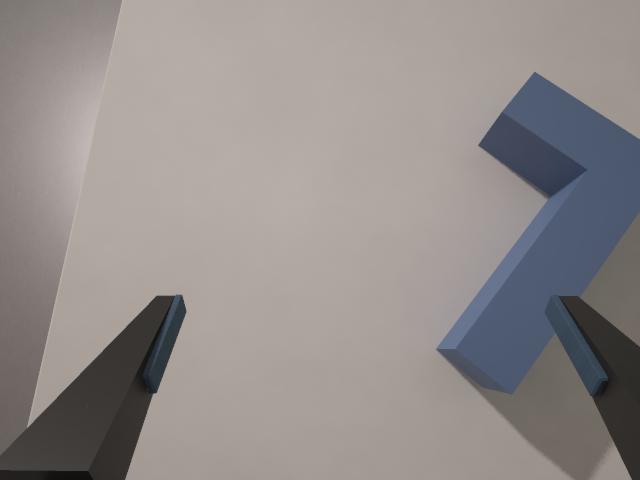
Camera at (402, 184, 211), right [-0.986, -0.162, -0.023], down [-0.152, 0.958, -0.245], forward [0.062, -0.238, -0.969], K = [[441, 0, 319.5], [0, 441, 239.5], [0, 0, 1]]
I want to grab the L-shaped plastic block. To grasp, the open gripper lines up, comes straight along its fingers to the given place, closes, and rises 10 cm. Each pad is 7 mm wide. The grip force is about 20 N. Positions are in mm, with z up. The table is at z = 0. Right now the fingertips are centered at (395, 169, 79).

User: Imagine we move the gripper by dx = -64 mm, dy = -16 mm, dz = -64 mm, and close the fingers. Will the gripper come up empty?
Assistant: No.

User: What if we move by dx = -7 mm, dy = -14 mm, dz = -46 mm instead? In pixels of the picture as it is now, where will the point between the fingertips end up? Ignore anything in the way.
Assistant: (378, 283)

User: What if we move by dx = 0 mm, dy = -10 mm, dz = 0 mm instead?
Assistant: (368, 271)

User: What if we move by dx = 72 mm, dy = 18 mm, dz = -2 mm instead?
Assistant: (117, 322)
